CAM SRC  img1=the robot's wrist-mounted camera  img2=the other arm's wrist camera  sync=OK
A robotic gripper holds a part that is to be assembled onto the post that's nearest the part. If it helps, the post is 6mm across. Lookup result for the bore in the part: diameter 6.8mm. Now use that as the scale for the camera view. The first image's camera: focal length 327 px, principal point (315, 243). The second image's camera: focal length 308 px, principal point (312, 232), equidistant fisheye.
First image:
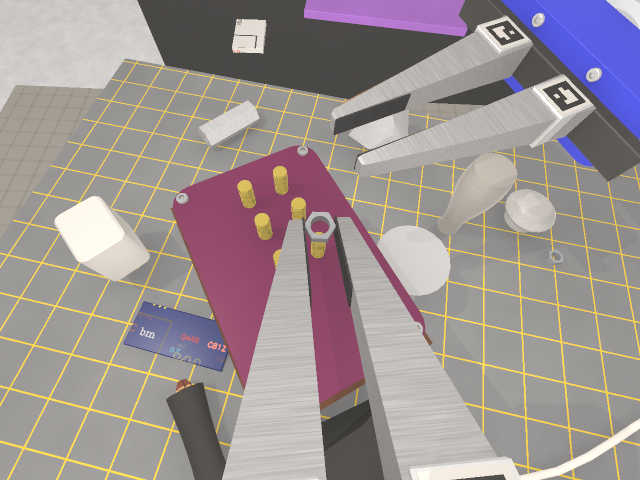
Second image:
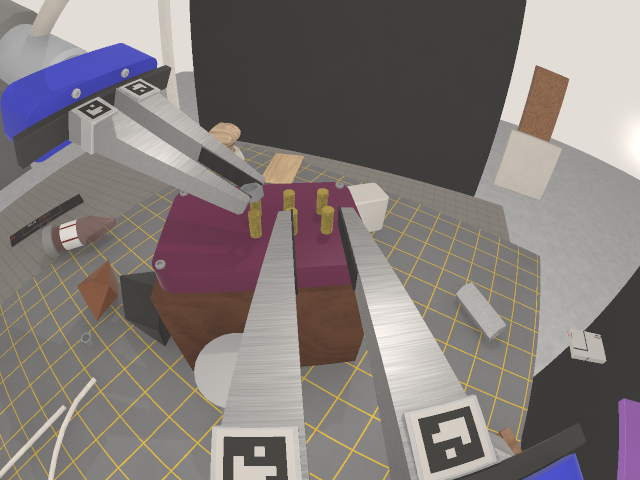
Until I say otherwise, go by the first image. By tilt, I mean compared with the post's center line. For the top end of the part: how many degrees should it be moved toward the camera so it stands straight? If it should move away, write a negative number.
-10°
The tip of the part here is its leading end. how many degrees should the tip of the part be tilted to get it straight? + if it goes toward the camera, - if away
+10°
